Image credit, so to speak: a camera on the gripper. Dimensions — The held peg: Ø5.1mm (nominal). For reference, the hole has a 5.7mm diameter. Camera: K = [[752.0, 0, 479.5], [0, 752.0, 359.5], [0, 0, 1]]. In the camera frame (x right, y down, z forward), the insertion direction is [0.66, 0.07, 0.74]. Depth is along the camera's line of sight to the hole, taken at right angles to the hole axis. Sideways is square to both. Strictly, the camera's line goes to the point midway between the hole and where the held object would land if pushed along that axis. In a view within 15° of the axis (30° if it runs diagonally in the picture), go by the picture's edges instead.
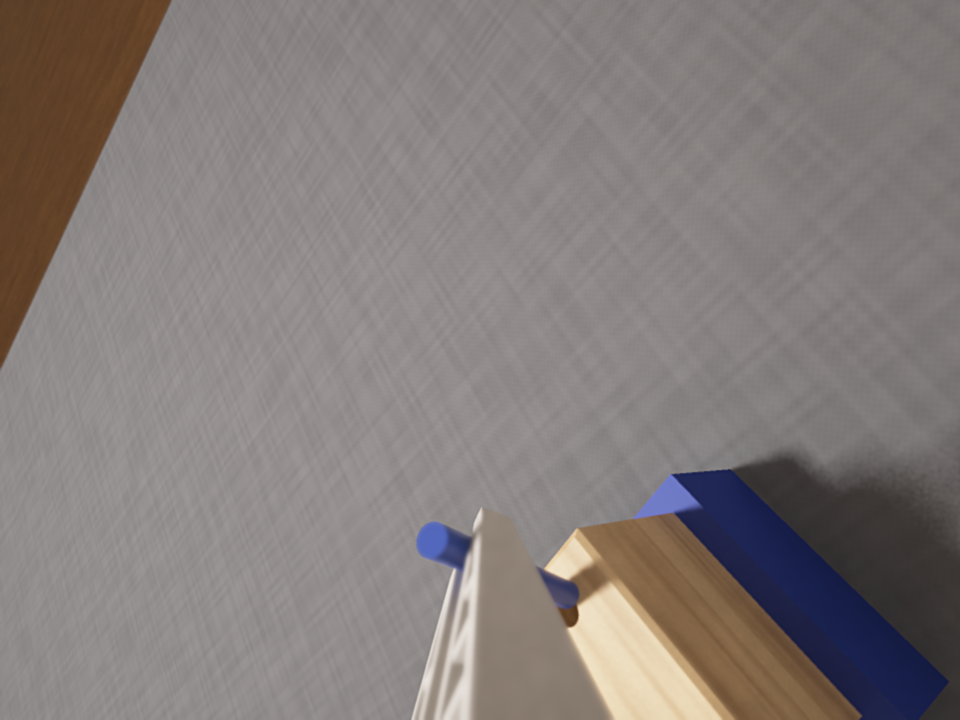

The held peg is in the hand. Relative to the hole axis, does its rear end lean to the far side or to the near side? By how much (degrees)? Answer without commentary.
17° to the near side
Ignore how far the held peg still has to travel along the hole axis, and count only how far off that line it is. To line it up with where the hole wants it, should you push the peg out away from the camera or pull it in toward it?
Push out
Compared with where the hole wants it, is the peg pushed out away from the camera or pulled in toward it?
Pulled in
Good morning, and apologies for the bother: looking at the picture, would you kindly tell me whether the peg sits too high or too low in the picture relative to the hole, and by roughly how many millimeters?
Too high, by 3.1 mm
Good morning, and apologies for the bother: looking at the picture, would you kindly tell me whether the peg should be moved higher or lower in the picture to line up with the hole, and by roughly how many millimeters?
Lower, by 3.1 mm
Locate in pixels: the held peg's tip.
(566,594)
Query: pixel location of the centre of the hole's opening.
(566,612)
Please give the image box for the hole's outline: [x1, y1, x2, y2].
[554, 596, 579, 628]
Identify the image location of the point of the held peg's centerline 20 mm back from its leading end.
(518,575)
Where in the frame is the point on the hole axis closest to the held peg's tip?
(563,613)
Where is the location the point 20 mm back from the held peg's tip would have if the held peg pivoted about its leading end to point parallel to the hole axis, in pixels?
(497,613)
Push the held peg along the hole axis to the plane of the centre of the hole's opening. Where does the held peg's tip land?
(569,593)
